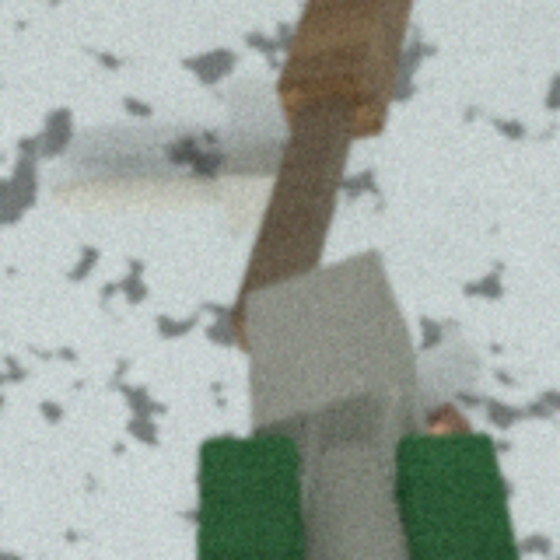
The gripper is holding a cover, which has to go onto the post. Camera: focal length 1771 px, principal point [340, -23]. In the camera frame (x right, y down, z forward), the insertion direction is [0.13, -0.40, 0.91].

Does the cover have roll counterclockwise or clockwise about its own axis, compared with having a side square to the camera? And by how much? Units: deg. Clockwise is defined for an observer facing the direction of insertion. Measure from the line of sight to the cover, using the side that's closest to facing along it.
16° counterclockwise
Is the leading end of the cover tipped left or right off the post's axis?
Left
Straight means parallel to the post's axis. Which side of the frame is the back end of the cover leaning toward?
Right
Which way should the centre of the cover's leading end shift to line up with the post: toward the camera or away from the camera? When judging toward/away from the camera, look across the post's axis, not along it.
Away
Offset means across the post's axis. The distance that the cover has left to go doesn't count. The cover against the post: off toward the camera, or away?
toward the camera
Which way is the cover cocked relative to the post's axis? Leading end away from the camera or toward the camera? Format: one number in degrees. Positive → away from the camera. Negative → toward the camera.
3
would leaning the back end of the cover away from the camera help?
yes
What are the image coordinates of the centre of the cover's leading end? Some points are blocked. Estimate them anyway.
[329, 314]
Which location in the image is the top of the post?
[263, 332]
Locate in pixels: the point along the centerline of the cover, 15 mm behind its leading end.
[341, 433]
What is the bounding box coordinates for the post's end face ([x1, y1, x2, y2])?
[228, 310, 299, 354]
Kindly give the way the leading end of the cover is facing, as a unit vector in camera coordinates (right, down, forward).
[-0.06, -0.39, 0.92]
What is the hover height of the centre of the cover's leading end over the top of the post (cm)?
0.28
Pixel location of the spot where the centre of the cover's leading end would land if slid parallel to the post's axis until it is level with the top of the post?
[334, 294]
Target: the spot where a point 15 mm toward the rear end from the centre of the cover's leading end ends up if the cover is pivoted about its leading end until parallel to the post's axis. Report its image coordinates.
[300, 434]
